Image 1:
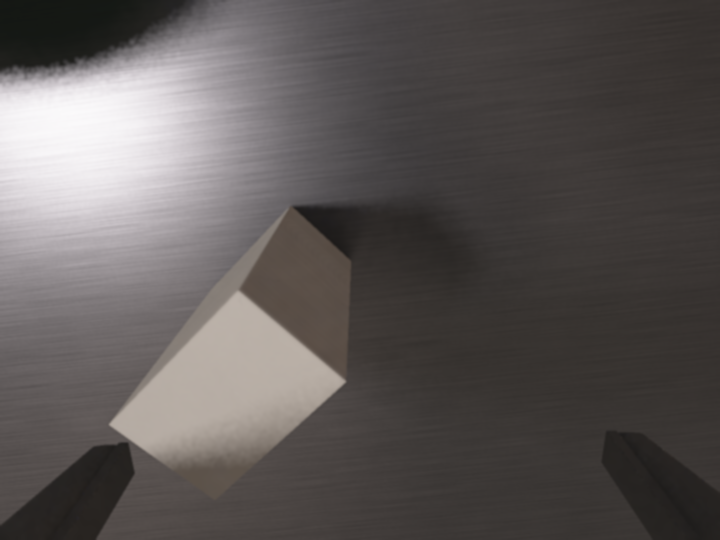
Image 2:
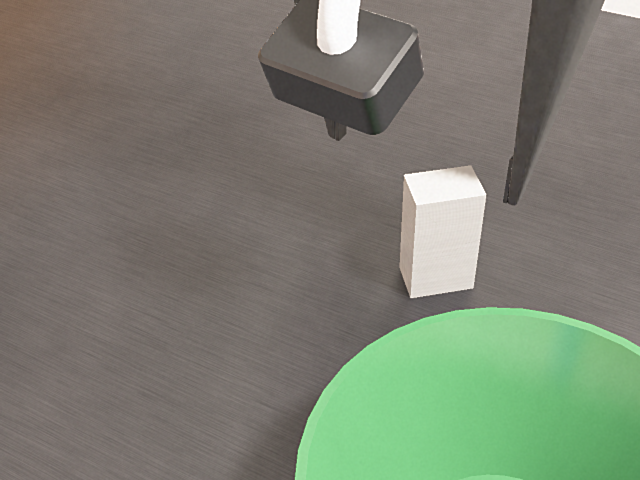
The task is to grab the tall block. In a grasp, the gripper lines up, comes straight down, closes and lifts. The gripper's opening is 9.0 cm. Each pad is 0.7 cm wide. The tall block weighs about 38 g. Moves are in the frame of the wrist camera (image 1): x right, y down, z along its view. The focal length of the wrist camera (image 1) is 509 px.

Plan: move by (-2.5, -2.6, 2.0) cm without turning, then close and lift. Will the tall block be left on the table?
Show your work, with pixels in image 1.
Open fingertips: (64, 312) and (453, 302)
Their height above the table: 2.1 cm
Way in: clear.
The fingers overlap it by 3.9 cm from their tips.
Width at the pads: 3.5 cm
Once gripped, the pads press on it about 10° from head-on.
Weight: about 38 g
Center of mass: (260, 322), 0.1 cm horizontally from the middle of where it's gripped
The pads can hold that.
Answer: No

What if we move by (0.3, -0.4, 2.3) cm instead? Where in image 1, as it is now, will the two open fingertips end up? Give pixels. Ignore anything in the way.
(187, 404) and (566, 395)
